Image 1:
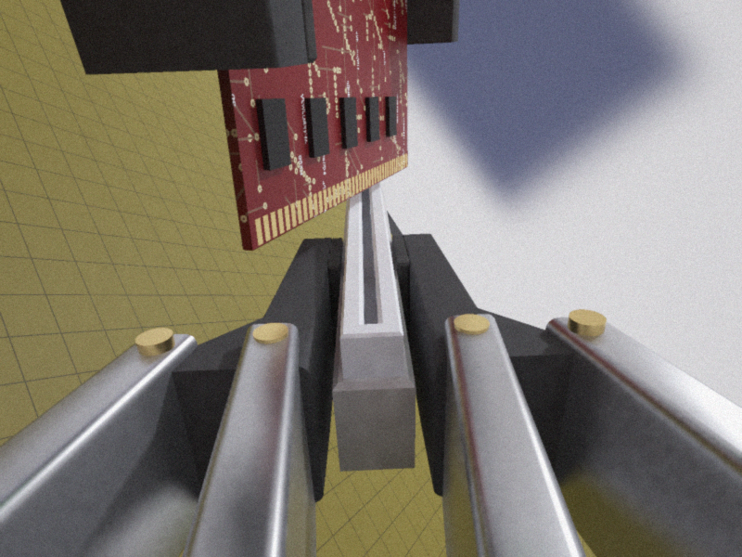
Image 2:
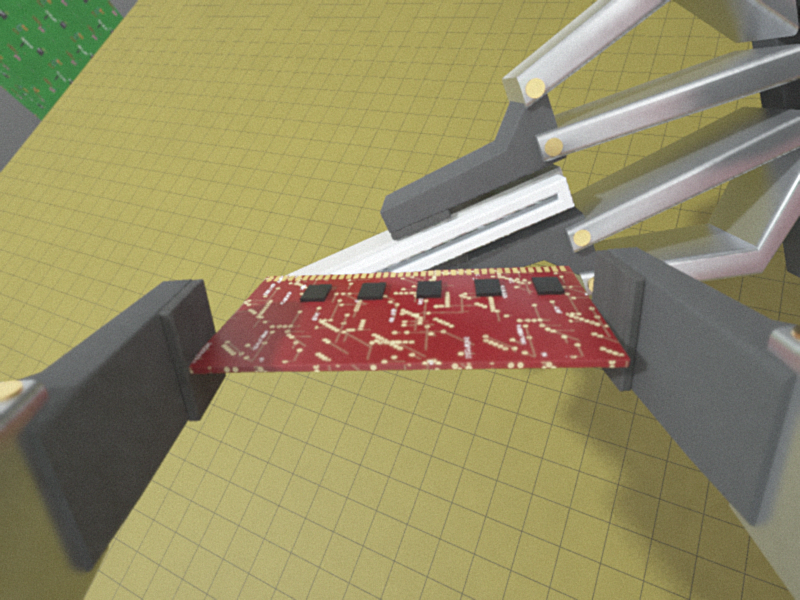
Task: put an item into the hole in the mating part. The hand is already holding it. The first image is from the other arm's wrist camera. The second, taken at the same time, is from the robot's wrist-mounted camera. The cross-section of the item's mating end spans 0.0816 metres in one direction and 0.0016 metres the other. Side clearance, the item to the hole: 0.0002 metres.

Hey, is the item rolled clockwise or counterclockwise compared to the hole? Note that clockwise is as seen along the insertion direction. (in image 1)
clockwise
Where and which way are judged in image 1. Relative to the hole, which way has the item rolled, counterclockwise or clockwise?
clockwise
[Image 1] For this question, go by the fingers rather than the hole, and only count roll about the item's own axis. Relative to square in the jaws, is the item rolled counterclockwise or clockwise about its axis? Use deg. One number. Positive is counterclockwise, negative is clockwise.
0
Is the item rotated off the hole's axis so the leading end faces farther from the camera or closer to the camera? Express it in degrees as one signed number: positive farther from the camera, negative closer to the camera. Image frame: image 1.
-6
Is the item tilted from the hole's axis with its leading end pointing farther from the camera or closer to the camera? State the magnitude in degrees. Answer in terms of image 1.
closer, 6°
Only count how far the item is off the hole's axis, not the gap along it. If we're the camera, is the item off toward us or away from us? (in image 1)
away from us
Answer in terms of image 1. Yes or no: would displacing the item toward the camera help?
Yes
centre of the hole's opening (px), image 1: [366, 217]
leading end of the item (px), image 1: [355, 193]
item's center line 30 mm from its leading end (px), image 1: [347, 34]
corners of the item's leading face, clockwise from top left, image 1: [250, 246], [400, 168], [406, 168], [260, 247]
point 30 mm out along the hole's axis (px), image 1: [359, 60]
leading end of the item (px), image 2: [413, 273]
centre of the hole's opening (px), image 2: [417, 258]
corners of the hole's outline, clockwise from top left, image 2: [289, 310], [552, 195], [555, 202], [293, 315]
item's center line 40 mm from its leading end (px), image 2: [401, 345]
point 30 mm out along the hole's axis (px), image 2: [424, 297]
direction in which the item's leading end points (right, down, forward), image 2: [0.08, -0.41, 0.91]
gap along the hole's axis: 4.4 mm
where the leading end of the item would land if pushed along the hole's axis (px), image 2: [412, 268]
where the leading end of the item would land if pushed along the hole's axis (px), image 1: [356, 213]
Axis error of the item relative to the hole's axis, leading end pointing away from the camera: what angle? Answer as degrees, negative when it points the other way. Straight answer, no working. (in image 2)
-1
